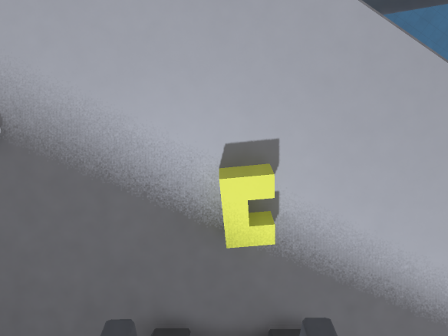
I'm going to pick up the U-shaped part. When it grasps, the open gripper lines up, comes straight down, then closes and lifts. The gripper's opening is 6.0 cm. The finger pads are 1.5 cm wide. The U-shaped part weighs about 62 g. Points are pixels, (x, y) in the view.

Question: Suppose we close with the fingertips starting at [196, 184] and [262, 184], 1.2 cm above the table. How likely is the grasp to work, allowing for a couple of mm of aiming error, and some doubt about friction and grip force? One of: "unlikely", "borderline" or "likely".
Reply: unlikely
